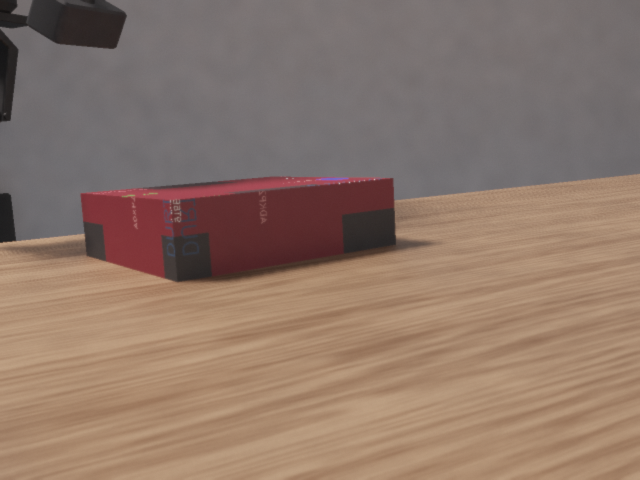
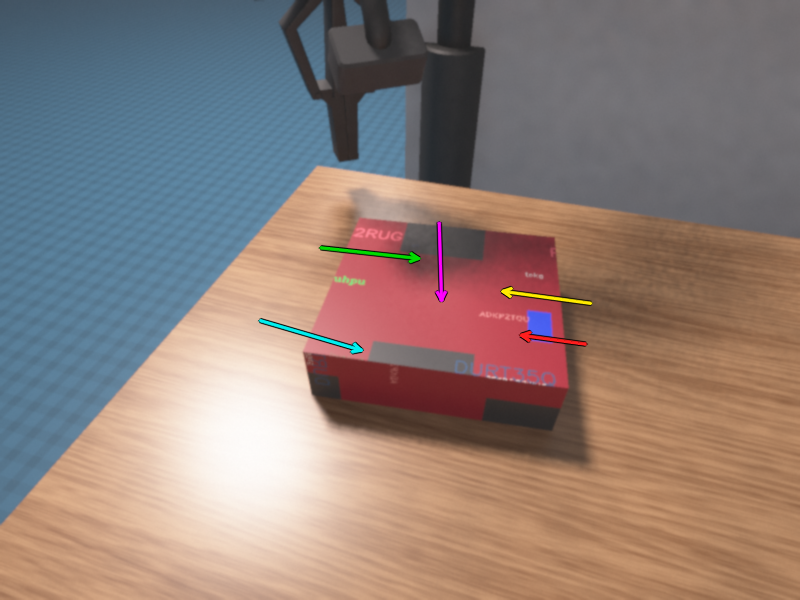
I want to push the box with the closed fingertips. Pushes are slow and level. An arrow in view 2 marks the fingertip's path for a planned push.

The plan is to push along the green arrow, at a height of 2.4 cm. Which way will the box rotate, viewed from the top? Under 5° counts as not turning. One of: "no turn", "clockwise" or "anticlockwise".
clockwise

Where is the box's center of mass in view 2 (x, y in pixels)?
(442, 309)
